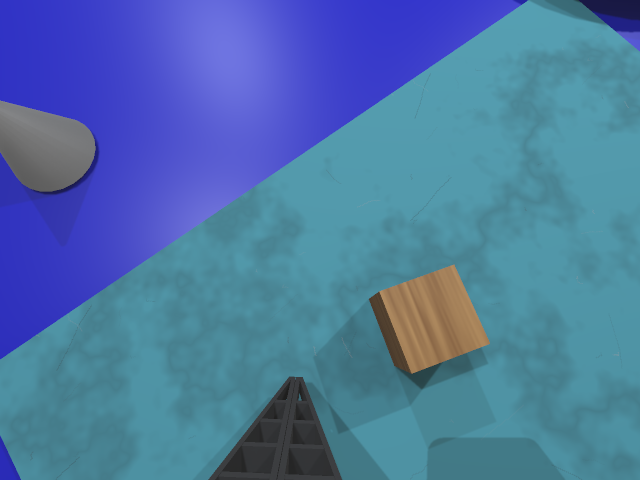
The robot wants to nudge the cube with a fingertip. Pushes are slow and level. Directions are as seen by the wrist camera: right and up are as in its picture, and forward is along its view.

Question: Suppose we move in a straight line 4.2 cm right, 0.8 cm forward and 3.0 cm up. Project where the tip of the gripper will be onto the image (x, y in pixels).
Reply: (392, 308)

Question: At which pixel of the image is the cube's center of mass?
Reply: (422, 318)

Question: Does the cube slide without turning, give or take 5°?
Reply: No.
